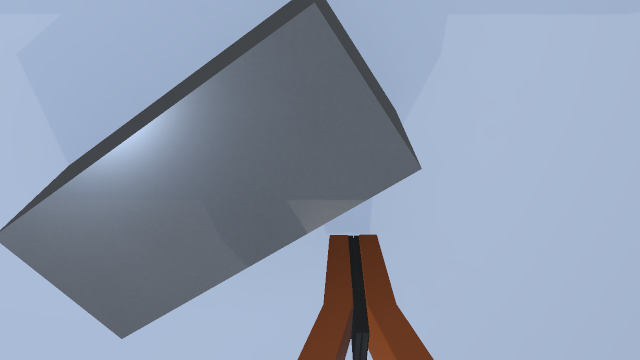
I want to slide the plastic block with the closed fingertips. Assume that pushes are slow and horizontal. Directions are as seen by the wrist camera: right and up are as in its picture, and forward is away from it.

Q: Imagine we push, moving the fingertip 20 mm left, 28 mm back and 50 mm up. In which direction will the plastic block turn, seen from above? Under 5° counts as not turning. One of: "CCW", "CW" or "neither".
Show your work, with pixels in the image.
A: The push goes from (352, 252) to (272, 45).
In the image, it goes mostly up.
The center of mass is at (215, 166). Projected to the push's height, it's at (221, 152).
The push's line passes right of the center of mass.
Pushing up, right of the center of mass, turns it counterclockwise.
Answer: CCW

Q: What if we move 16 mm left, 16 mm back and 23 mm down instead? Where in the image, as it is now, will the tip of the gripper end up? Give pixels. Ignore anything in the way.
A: (292, 353)

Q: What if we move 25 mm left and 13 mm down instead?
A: (264, 299)
